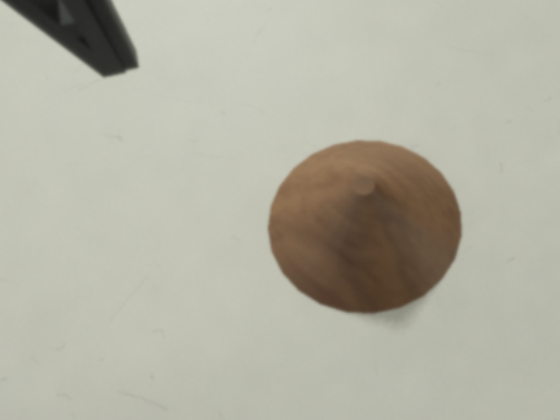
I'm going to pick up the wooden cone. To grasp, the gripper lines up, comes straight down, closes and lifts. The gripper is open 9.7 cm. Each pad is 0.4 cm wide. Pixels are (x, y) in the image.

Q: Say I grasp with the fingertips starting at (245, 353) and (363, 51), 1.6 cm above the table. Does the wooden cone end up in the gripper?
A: No
